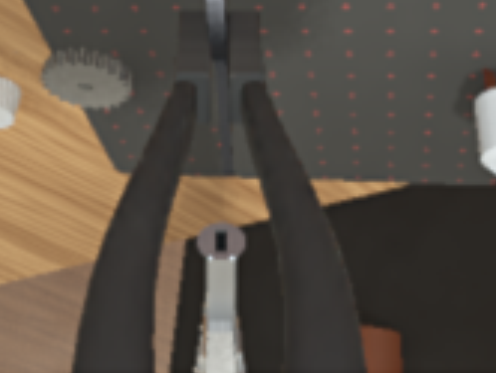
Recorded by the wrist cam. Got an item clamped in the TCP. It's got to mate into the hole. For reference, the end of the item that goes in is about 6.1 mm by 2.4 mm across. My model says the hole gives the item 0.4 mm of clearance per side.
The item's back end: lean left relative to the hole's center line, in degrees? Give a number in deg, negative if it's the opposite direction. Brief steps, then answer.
Tip at [228, 174]
30 mm back along its center line: [220, 57]
If it were straight, that would be at [229, 67]
The difference has a component of 8.6 px left
At about 4.5 px/mm, that's 8.6 / 4.5 = 1.9 mm
Its back end leans asin(1.9 / 30) = 4° that way, so its tip points right
Final answer: +4
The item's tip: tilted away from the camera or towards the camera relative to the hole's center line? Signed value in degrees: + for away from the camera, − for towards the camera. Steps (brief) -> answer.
Tip at [228, 174]
30 mm back along its center line: [220, 57]
If it were straight, that would be at [229, 67]
The difference has a component of 11.3 px away from the camera
At about 2.61 px/mm, that's 11.3 / 2.61 = 4.3 mm
Its back end leans asin(4.3 / 30) = 8° that way, so its tip points towards the camera
Final answer: -8
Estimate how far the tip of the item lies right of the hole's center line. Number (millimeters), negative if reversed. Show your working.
Tip at [228, 174], hole at [221, 241]
Gap along the axis ≈ 24.8 mm
Pushed straight in, it lands at [228, 253]
Its miss has a component of 7.0 px right
Scale that way ≈ 4.03 px/mm
Offset = 7.0 / 4.03 = 1.7 mm
Final answer: +1.7
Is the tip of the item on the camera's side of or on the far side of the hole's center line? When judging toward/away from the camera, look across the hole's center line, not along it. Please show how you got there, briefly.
Tip at [228, 174], hole at [221, 241]
Gap along the axis ≈ 24.8 mm
Pushed straight in, it lands at [228, 253]
Its miss has a component of 12.5 px towards the camera
Scale that way ≈ 3.16 px/mm
Offset = 12.5 / 3.16 = 4.0 mm
Final answer: camera's side
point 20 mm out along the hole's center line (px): [221, 178]
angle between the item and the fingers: 98°
